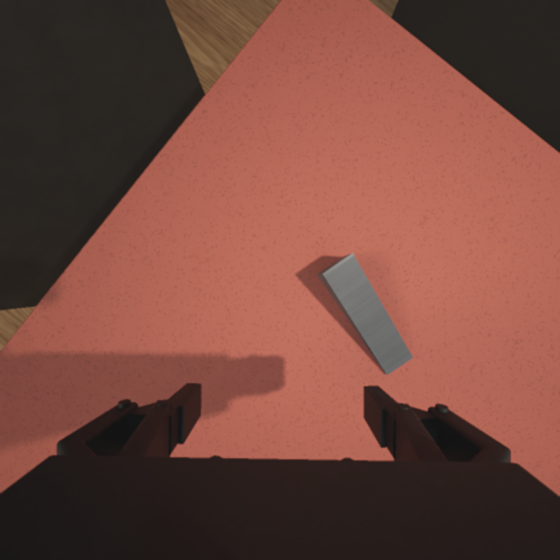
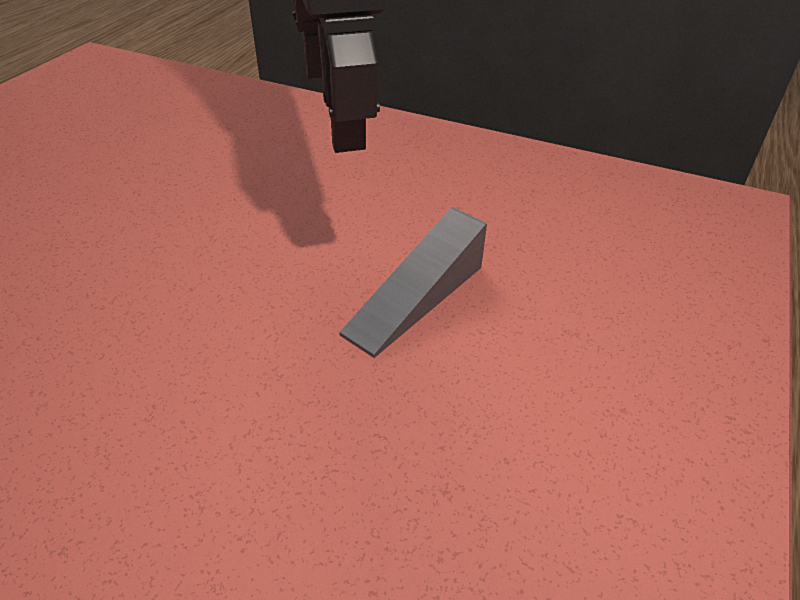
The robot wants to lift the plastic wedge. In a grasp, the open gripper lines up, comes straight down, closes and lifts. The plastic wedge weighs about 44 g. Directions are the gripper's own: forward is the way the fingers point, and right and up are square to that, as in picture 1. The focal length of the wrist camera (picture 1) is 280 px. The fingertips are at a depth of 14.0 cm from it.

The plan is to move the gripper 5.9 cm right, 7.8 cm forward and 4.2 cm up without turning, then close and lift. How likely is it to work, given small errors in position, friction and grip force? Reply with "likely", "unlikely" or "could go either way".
likely

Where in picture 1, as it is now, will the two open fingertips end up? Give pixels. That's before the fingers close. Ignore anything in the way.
[307, 303] and [411, 304]
